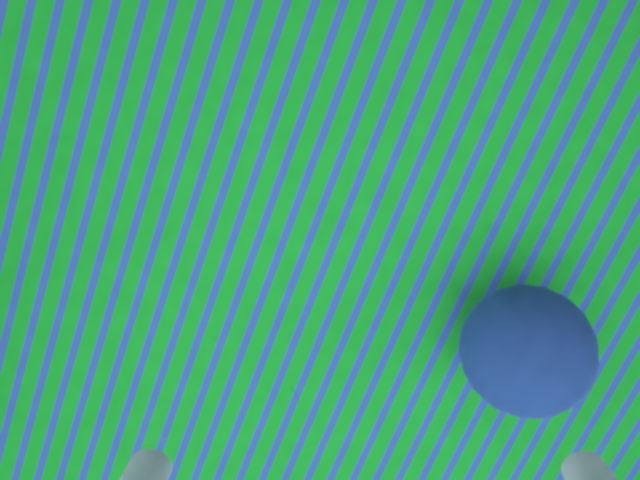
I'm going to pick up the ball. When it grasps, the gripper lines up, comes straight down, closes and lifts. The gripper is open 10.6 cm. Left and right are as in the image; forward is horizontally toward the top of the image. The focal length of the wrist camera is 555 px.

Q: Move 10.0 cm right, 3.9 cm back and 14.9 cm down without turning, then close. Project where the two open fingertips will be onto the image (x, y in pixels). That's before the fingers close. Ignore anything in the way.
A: (432, 350) and (627, 351)

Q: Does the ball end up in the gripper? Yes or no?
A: Yes

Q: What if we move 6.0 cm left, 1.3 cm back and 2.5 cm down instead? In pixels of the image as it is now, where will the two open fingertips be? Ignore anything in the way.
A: (13, 445) and (337, 446)

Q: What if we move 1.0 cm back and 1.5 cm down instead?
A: (188, 458) and (536, 460)

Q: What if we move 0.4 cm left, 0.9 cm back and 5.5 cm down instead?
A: (202, 390) and (486, 391)

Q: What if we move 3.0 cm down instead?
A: (197, 404) and (523, 406)
